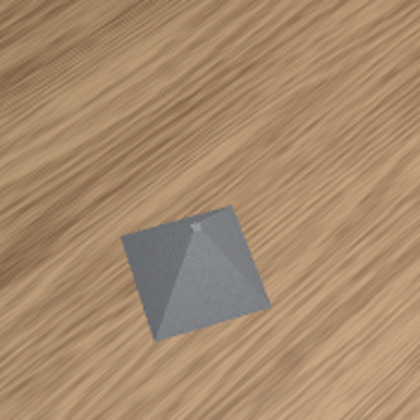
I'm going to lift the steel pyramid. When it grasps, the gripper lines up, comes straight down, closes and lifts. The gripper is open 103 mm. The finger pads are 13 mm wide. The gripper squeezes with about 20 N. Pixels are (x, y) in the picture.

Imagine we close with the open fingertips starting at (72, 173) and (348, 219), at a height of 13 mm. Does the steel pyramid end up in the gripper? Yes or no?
No
